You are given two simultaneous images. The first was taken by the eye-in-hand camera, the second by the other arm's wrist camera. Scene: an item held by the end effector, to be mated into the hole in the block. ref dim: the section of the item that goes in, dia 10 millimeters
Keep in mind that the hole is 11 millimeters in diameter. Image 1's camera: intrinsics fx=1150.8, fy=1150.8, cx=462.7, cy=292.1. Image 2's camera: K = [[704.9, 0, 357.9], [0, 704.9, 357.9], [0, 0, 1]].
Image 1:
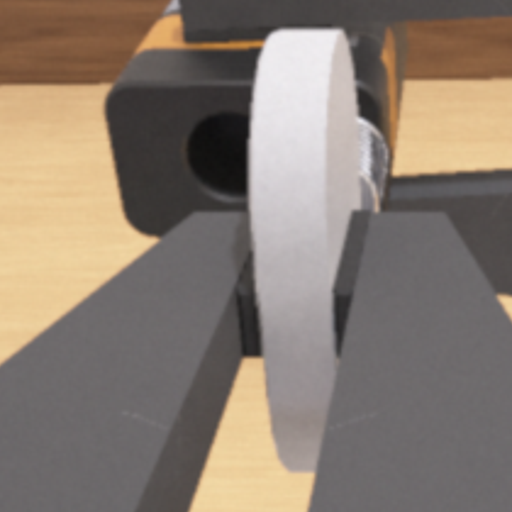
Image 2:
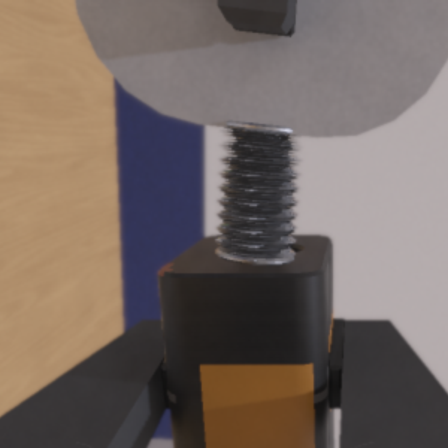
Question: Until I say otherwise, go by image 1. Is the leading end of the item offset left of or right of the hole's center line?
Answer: right

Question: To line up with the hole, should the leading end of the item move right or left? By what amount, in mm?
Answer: 12.6 mm left
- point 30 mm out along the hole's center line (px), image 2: [253, 16]

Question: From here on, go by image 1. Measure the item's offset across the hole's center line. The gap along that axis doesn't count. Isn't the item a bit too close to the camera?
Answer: Yes

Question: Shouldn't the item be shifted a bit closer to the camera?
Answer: No
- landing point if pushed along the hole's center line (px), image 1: [347, 150]
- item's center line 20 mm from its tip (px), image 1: [327, 219]
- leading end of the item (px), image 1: [346, 154]

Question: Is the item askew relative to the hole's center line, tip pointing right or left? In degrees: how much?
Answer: 2 deg right

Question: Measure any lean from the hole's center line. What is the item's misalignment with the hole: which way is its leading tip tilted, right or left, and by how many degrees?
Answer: Right, 2 degrees
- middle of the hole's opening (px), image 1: [231, 157]
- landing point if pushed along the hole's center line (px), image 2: [255, 266]

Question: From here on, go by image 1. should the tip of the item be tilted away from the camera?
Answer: no

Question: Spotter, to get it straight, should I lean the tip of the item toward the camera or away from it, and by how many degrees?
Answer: Toward the camera, 6°
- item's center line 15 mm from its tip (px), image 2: [262, 130]
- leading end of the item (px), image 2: [254, 257]
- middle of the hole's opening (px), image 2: [263, 248]
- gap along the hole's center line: 1.2 mm
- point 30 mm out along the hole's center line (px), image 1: [177, 291]

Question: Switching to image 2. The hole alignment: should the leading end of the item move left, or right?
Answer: right

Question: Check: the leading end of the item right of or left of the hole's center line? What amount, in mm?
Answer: 1.1 mm left
